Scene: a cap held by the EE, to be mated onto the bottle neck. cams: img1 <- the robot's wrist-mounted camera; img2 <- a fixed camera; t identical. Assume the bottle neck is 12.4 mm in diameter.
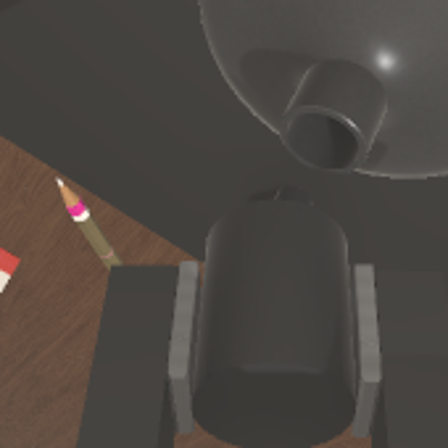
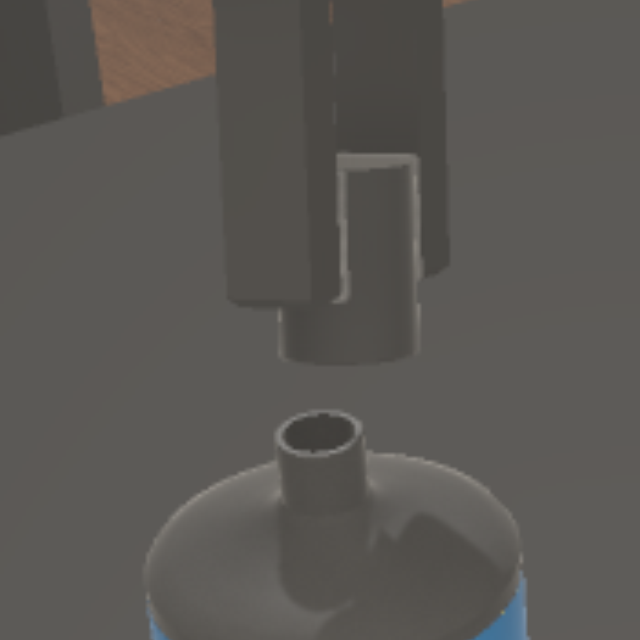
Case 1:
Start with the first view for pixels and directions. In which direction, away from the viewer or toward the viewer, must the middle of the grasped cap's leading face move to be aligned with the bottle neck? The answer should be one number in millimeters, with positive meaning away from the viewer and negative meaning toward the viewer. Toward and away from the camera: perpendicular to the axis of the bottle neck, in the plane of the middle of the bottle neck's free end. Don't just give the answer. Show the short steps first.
The first view: leading end at (276, 248), bottle neck at (322, 142)
The second view: leading end at (349, 355), bottle neck at (318, 433)
Let g be the gap along the axis, d the offset away from the first view's camera, and s the offset to the right in the first view
s ≈ 0.5 mm
In the first view it looks 15.0 mm out along the axis: 0.76 g + 0.65 d = 15.0
In the second view it looks 9.7 mm out along the axis: 0.86 g - 0.36 d + 0.35 s = 9.7
Solving: g = 13.9 mm, d = 6.8 mm
Answer: -6.8
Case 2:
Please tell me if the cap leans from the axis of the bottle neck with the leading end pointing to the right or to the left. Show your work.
Leading end at (276, 248)
20 mm back along its center line: (274, 376)
If it were straight, that would be at (216, 376)
The difference has a component of 50.8 px to the right
At about 8.55 px/mm, that's 50.8 / 8.55 = 5.9 mm
Its tail end leans asin(5.9 / 20) = 17° that way, so its leading end points to the left
Answer: Left
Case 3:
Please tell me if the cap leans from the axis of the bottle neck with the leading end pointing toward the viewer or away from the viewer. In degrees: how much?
Away, 12 deg
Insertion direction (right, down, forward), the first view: [0.36, -0.77, 0.52]
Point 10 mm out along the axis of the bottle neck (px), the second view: (311, 368)
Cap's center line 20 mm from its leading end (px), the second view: (344, 199)
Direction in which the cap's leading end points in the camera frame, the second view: [0.03, 0.93, 0.36]
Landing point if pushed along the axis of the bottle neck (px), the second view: (358, 446)
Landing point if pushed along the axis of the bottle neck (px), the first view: (311, 173)
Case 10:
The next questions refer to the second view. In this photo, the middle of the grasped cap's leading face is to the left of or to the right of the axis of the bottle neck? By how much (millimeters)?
Right, 5.2 mm
